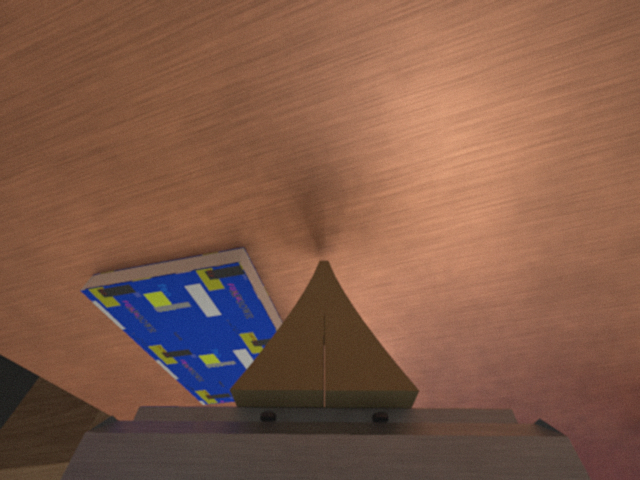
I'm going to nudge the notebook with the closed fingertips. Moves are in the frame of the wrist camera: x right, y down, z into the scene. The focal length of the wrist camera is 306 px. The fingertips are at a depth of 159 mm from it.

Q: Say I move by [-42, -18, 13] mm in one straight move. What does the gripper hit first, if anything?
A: The table

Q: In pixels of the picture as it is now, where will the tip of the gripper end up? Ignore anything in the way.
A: [248, 229]

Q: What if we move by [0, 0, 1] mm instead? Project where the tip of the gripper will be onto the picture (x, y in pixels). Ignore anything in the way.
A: [323, 263]

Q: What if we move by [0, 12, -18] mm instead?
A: [324, 292]
